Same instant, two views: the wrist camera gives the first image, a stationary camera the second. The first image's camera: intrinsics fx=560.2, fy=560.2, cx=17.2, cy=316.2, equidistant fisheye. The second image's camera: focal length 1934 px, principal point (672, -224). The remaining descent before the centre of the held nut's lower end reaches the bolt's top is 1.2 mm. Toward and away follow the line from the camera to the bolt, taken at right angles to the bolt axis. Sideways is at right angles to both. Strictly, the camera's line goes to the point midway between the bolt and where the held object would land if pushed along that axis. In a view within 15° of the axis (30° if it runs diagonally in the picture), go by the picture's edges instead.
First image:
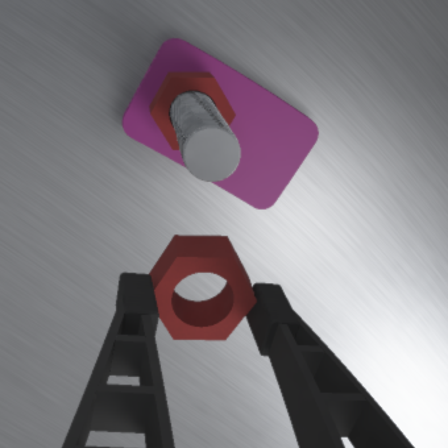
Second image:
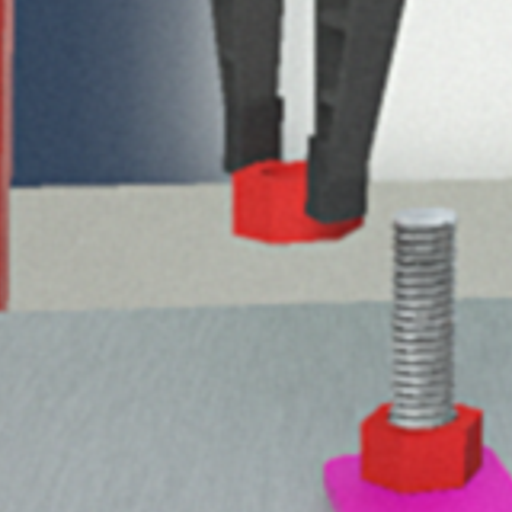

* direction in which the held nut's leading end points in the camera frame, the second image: [0.00, 1.00, -0.02]
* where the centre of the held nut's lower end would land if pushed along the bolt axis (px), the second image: (298, 236)

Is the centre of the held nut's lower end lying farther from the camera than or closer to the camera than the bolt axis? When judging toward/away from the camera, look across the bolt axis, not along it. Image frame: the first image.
farther
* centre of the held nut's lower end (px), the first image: (198, 275)
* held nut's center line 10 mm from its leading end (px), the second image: (298, 186)

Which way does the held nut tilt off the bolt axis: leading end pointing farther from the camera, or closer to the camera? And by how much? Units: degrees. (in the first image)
0.2 deg farther
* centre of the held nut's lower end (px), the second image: (298, 231)
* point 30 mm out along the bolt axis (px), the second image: (426, 87)
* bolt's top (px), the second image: (424, 214)
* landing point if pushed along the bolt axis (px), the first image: (198, 273)
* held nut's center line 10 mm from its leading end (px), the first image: (201, 293)
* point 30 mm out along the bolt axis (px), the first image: (229, 196)
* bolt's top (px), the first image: (212, 155)
